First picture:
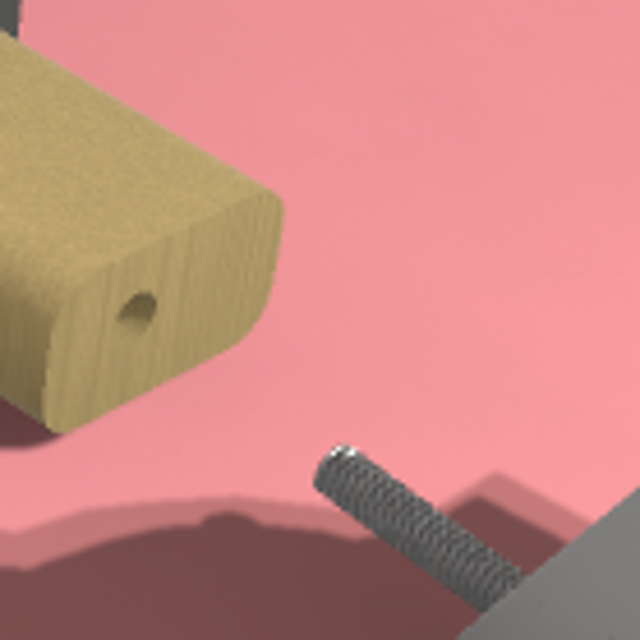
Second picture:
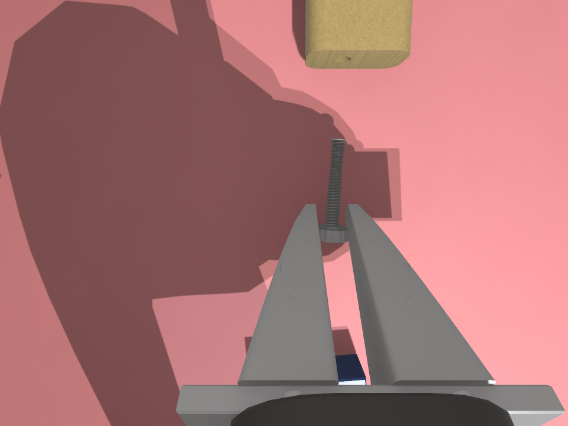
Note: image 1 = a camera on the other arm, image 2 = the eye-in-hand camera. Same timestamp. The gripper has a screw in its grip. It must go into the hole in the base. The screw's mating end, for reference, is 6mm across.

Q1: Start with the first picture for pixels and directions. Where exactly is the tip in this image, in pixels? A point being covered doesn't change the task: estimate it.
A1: (332, 466)

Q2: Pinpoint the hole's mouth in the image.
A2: (134, 319)

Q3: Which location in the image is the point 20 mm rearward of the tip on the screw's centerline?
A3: (475, 573)

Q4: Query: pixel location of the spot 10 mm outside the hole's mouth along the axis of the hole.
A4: (202, 363)

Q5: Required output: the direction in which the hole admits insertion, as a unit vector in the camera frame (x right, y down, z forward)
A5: [-0.70, -0.50, 0.50]

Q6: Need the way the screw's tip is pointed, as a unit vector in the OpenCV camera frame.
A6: [-0.66, -0.55, 0.52]

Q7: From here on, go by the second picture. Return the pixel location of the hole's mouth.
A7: (341, 59)

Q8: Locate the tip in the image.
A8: (338, 139)

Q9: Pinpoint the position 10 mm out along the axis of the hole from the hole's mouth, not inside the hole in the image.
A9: (341, 87)

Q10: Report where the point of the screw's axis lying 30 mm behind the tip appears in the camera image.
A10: (332, 215)

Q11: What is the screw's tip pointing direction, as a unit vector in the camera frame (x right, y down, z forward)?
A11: [0.06, -0.99, -0.16]

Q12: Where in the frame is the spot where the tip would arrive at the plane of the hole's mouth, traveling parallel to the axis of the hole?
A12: (340, 61)

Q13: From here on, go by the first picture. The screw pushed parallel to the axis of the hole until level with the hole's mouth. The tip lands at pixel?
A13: (130, 337)

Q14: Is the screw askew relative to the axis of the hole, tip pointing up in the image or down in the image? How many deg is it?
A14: Up, 3 degrees
